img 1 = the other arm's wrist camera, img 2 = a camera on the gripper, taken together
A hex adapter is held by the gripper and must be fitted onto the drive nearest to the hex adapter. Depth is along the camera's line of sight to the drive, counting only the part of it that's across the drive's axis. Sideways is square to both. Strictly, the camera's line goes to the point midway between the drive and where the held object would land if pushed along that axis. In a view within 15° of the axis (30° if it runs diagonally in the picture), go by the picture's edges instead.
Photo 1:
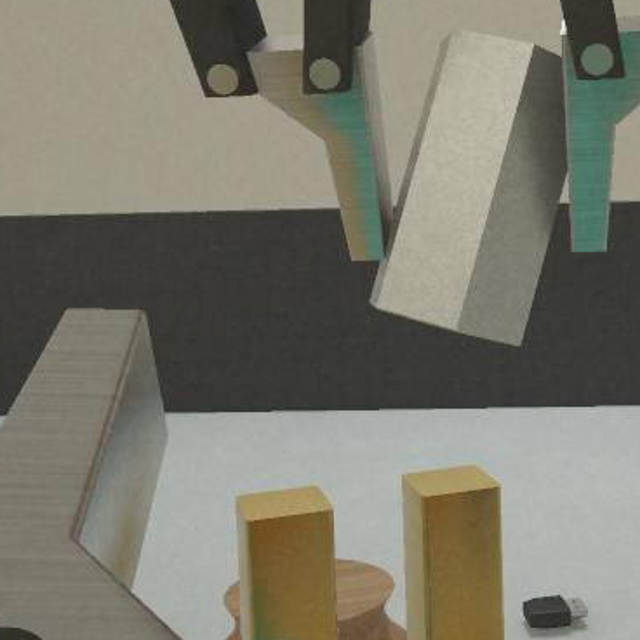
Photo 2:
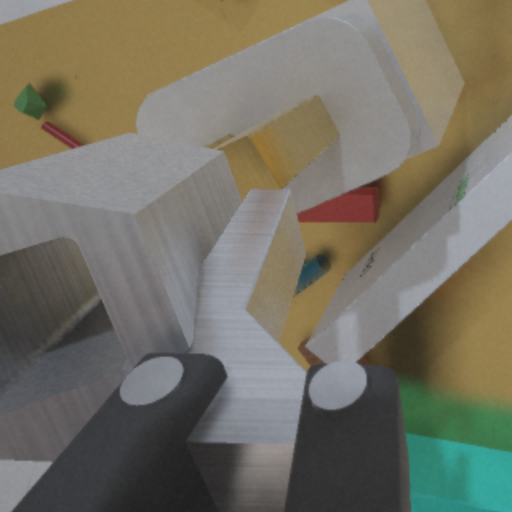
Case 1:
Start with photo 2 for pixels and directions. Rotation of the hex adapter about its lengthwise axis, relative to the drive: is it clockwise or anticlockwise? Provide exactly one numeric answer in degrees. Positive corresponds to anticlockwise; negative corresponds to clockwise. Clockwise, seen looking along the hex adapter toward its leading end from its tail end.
-10

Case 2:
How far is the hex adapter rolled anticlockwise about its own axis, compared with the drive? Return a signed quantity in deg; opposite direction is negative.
-10

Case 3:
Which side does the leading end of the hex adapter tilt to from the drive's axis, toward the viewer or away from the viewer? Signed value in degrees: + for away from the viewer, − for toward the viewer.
+18

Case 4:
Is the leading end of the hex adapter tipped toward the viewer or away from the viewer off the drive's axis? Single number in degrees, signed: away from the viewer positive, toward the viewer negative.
+18

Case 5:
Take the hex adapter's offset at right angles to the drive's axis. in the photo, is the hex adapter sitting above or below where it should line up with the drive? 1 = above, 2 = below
1

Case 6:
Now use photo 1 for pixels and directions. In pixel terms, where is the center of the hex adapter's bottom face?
x=442, y=324

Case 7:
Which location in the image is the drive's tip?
x=450, y=480

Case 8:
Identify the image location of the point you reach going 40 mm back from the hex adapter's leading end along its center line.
x=509, y=80

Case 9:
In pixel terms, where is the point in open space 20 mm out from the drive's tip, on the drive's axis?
x=446, y=353

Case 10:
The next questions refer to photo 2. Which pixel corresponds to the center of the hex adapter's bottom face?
x=162, y=213

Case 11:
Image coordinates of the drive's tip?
x=237, y=176

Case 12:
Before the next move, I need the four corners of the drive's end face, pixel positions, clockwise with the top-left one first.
x=191, y=160, x=248, y=134, x=281, y=191, x=225, y=216

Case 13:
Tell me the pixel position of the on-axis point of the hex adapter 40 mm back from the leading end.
x=39, y=313

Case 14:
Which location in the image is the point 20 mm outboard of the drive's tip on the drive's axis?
x=183, y=215

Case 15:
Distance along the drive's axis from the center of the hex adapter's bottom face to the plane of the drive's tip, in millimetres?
24.3 mm

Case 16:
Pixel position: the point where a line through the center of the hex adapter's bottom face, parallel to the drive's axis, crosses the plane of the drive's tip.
x=232, y=166

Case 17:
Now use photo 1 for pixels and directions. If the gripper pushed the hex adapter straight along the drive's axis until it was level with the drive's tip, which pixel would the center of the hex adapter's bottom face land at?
x=447, y=476

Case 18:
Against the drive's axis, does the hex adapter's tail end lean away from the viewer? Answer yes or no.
yes
